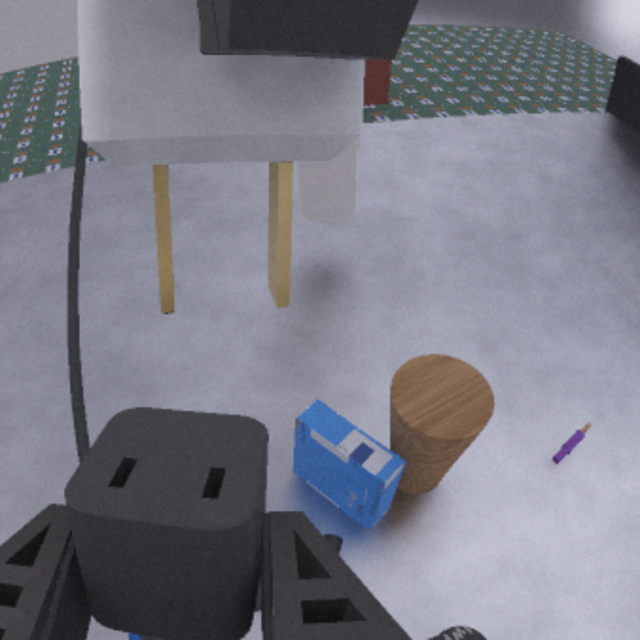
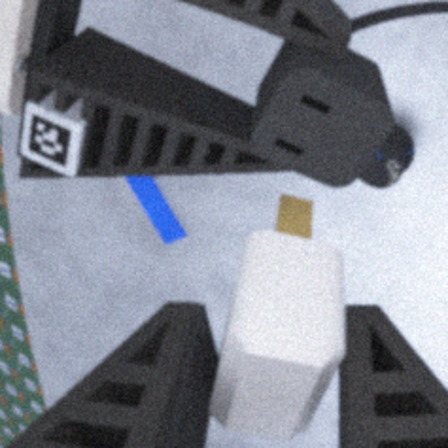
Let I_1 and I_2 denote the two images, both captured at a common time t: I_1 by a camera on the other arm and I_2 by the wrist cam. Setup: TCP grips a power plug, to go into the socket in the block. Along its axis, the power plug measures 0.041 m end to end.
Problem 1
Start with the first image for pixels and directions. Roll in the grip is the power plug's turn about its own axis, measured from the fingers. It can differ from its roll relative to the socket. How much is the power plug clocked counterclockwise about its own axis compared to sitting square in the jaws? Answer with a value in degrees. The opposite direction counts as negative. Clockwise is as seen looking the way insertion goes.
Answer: -17

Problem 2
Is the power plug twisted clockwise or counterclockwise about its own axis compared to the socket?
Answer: counterclockwise

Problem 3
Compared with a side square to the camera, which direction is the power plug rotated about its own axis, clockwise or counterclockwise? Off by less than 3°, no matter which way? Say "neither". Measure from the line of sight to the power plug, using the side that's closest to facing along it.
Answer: counterclockwise

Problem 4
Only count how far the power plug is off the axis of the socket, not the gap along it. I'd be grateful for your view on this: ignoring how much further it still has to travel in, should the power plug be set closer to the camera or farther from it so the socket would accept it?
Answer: farther

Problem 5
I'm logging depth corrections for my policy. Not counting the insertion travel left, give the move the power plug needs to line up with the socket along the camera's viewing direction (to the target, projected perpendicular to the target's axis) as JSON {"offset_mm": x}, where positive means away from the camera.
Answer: {"offset_mm": 1}

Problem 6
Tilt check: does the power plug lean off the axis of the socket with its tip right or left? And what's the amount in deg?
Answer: right, 1°

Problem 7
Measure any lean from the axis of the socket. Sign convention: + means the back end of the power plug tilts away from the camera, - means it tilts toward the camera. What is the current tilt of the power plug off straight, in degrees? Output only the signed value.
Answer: -4

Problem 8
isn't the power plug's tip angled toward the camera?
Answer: no
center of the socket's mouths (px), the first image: [167, 477]
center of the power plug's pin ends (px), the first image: [223, 301]
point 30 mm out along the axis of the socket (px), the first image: [156, 259]
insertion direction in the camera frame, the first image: [-0.01, 0.94, 0.34]
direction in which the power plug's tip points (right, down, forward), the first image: [0.00, 0.91, 0.41]
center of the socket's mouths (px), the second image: [302, 126]
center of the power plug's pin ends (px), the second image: [288, 224]
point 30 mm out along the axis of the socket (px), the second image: [303, 212]
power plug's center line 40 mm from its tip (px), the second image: [269, 397]
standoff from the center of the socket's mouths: 25 mm
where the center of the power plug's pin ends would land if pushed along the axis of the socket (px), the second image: [290, 152]
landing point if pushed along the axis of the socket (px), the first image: [224, 479]

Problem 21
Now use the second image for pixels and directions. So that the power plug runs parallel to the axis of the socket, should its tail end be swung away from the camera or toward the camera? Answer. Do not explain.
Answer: away

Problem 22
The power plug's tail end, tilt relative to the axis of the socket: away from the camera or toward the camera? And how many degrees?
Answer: toward, 2°
